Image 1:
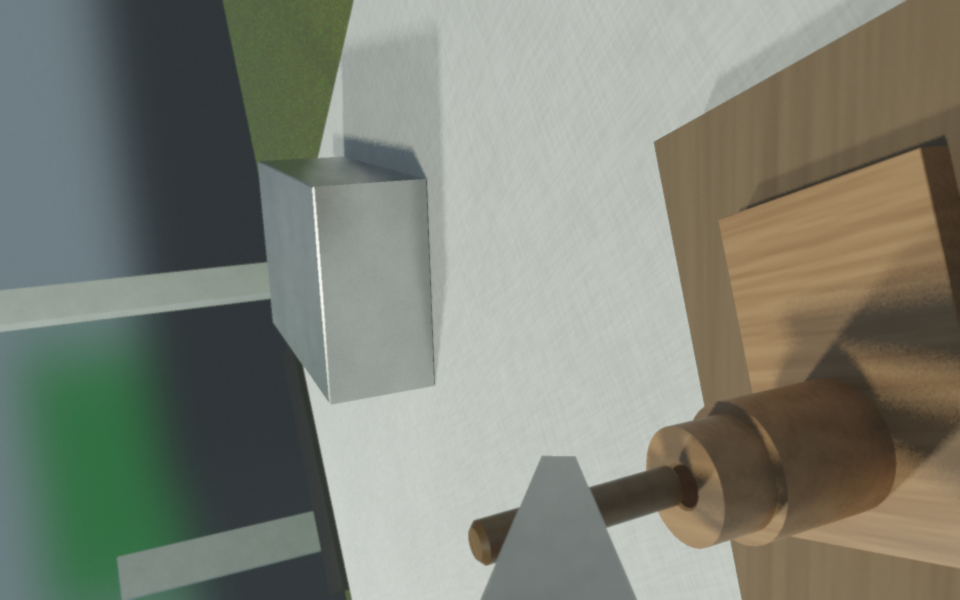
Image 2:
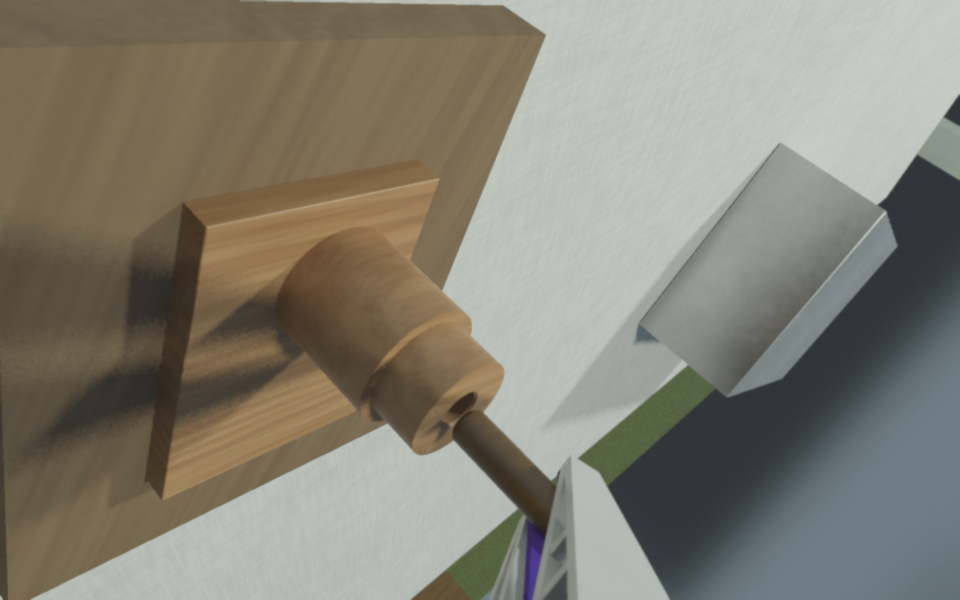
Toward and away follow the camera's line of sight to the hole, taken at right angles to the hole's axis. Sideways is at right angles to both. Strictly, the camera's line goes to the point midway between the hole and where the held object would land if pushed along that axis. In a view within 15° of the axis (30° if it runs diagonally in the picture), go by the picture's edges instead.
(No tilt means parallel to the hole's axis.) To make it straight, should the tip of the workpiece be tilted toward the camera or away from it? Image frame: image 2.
The tip should be tilted 2° toward the camera.
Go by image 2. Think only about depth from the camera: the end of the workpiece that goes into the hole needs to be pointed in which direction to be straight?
Toward the camera
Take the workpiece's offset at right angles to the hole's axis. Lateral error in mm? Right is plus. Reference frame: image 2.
-0.8 mm
